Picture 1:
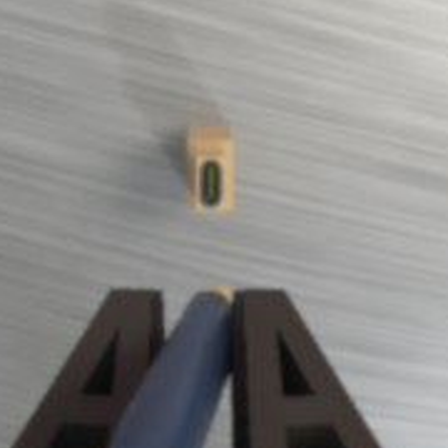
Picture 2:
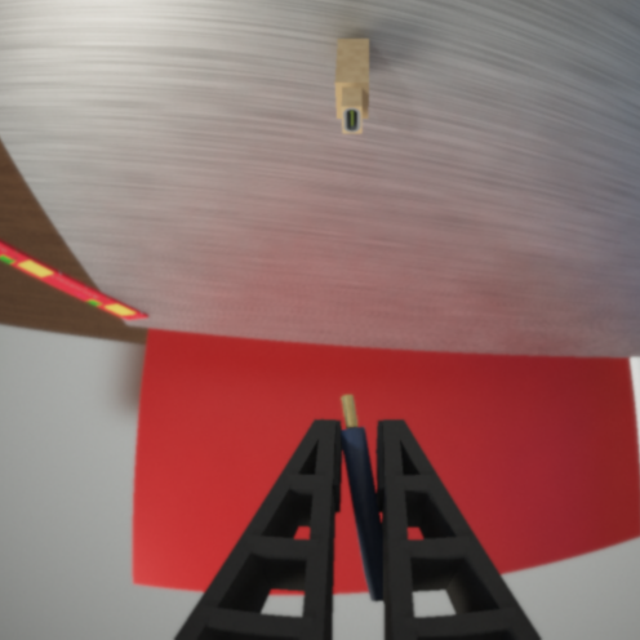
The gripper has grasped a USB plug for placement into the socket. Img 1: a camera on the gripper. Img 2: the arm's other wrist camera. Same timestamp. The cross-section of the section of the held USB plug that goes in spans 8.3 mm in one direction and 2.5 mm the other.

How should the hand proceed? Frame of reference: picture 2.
Tilt the USB plug's rear end 10 deg left, pivoting on its tip. Then push it straight in.
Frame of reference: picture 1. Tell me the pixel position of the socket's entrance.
(210, 183)
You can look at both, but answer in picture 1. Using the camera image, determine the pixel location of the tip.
(219, 315)
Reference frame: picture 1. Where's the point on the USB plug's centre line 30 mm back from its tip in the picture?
(170, 424)
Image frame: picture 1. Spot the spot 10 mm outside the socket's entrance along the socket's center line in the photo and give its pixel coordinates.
(211, 194)
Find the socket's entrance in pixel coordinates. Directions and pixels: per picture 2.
(352, 120)
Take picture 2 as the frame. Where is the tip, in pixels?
(347, 397)
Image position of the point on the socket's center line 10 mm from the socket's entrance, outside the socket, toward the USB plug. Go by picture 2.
(351, 146)
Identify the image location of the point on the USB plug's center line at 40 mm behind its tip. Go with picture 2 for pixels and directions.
(378, 578)
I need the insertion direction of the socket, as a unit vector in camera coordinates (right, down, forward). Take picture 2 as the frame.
[0.00, -0.93, 0.38]
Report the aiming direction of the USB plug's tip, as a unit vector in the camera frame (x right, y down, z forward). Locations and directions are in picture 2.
[-0.16, -0.92, 0.36]
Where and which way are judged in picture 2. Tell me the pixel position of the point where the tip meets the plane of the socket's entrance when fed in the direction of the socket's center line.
(351, 119)
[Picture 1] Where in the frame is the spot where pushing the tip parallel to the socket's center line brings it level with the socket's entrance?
(210, 184)
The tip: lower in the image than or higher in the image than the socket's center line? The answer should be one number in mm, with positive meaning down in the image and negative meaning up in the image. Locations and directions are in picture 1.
0.2
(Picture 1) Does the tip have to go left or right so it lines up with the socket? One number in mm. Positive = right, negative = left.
0.0
